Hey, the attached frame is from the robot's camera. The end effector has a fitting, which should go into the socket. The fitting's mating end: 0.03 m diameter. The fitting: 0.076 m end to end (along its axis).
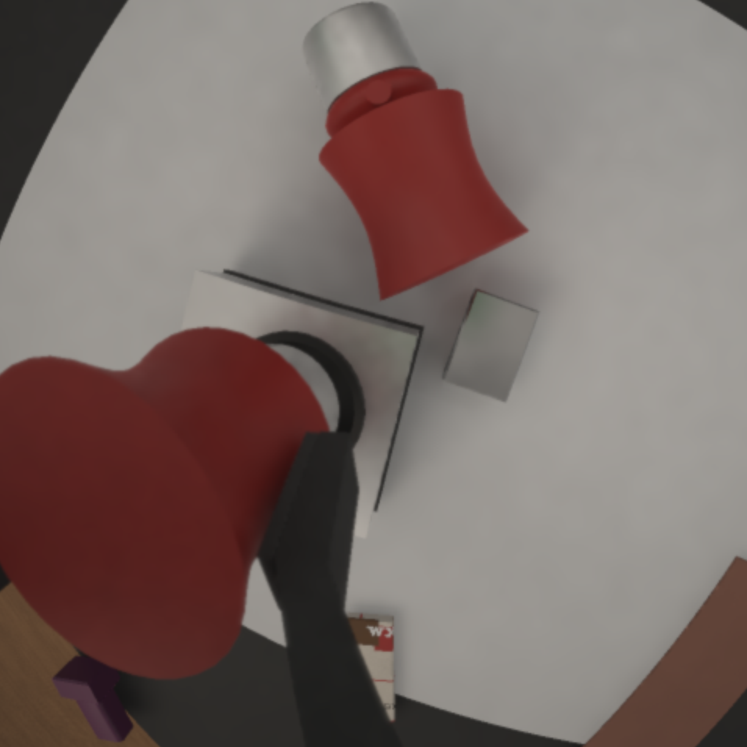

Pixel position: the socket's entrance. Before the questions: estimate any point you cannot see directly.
[289, 406]
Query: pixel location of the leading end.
[281, 404]
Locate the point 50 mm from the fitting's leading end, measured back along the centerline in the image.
[180, 471]
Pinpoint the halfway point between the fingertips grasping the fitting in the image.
[206, 447]
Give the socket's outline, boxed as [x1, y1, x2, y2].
[228, 341, 354, 469]
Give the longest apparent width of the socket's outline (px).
133 px
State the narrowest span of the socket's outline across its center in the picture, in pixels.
120 px
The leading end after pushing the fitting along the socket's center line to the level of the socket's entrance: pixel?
[290, 397]
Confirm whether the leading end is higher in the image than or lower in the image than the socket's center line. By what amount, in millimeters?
Higher, 2.4 mm
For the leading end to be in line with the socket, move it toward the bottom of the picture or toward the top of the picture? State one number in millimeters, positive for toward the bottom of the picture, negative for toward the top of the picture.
+2.4
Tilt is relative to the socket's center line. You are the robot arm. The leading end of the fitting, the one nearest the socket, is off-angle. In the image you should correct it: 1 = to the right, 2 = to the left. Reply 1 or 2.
2
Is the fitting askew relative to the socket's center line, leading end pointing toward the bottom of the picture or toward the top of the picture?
Up
